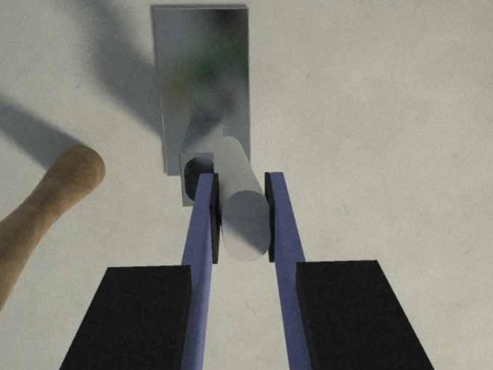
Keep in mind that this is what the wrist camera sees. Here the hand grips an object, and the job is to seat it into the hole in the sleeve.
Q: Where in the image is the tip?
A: x=227, y=158
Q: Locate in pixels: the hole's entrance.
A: x=201, y=180
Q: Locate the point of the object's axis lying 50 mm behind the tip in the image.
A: x=236, y=190
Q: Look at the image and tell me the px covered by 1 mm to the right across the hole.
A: 2.3
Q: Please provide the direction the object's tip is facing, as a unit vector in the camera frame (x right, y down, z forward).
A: [-0.12, -0.27, 0.96]
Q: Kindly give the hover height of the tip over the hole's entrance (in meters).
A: 0.003 m
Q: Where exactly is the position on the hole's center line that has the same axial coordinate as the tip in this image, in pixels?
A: x=201, y=182
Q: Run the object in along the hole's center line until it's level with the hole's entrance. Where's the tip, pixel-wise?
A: x=227, y=156
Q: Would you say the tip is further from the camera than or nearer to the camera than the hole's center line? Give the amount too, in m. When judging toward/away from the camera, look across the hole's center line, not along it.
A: nearer, 0.012 m
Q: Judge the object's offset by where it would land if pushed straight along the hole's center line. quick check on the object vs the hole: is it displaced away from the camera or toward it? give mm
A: toward the camera, 12 mm
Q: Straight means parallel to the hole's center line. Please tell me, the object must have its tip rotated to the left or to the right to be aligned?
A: To the right.
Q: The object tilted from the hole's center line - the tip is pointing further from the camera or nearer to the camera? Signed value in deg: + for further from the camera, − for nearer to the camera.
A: 5
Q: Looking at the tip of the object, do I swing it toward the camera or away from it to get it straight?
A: Toward
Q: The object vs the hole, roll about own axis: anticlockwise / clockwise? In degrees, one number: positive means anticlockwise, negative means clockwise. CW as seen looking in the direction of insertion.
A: 0
